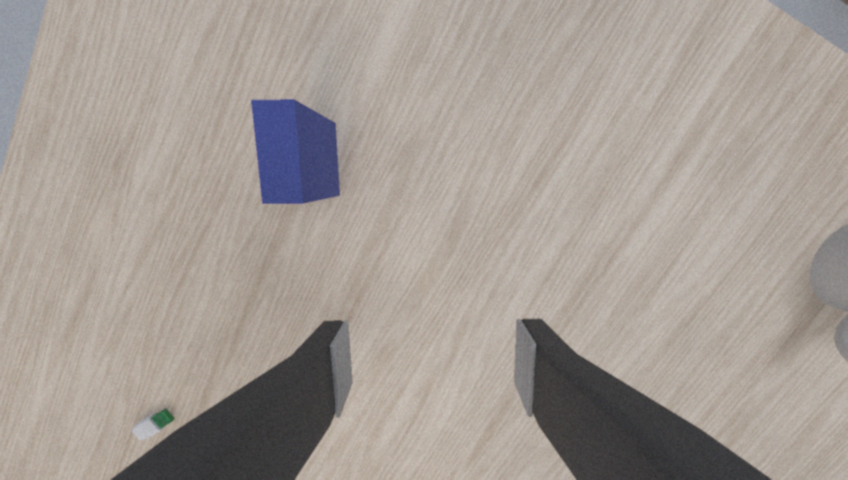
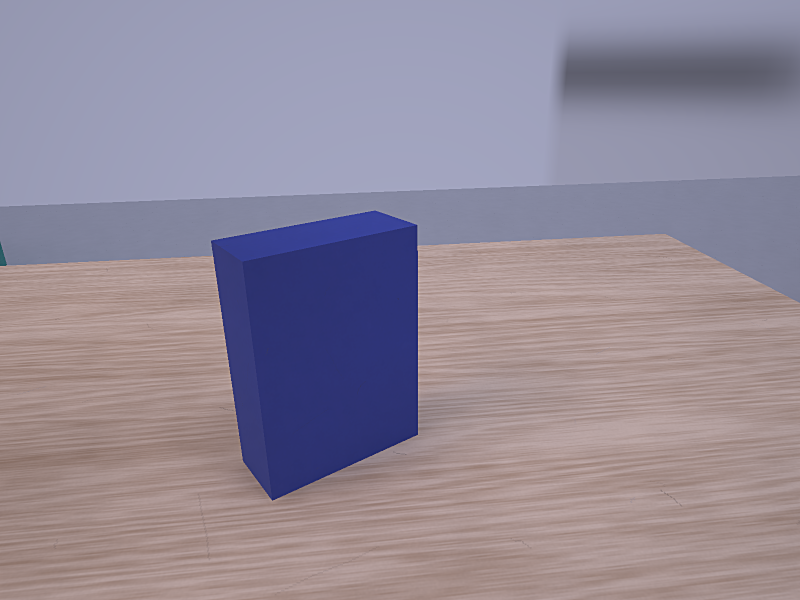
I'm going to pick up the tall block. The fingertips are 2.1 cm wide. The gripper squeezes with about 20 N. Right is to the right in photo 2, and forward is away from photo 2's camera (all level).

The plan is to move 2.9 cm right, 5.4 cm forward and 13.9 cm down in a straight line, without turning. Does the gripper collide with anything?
Yes
